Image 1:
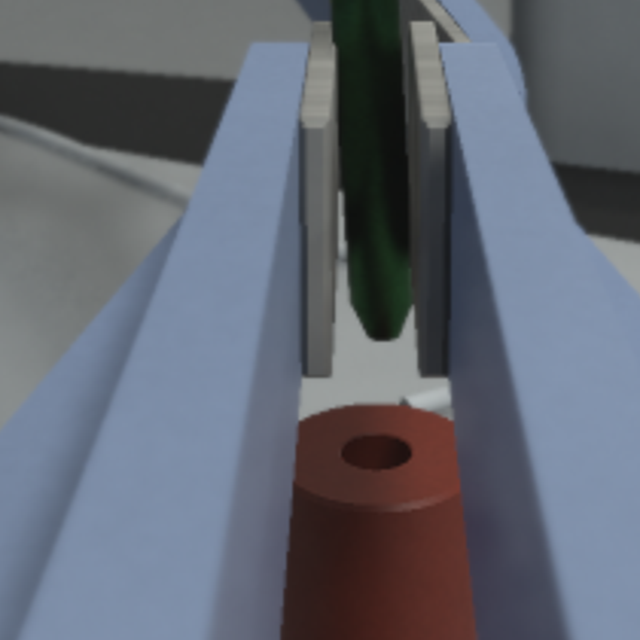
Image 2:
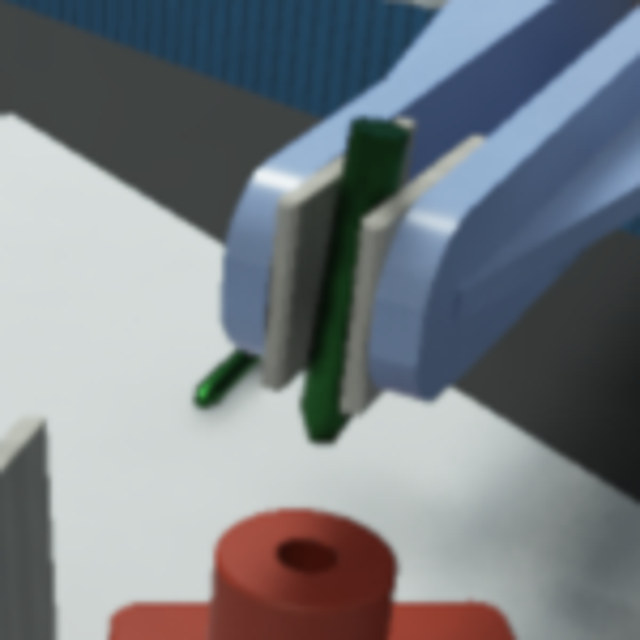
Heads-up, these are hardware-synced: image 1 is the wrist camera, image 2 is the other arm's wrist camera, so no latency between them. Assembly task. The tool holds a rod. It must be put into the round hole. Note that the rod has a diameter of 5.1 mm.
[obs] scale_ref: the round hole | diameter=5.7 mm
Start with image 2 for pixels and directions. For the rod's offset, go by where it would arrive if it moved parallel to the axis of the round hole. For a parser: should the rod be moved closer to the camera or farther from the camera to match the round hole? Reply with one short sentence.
It should be moved closer to the camera.
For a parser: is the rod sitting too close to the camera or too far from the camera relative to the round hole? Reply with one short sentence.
It is too far from the camera.
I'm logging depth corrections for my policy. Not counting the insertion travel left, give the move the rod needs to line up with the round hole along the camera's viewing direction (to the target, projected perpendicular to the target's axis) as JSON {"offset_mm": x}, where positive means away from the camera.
{"offset_mm": -1.9}
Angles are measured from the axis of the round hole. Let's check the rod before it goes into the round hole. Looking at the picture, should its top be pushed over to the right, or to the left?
Left
